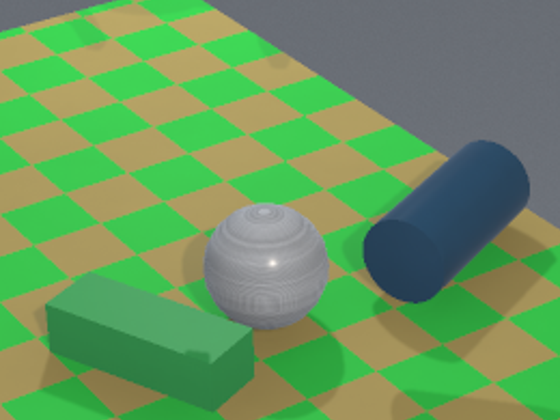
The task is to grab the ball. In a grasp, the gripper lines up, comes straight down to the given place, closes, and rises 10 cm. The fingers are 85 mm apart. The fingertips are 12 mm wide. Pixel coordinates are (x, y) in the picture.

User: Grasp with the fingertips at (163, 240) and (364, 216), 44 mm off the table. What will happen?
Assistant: It slips out of the fingers as they lift.
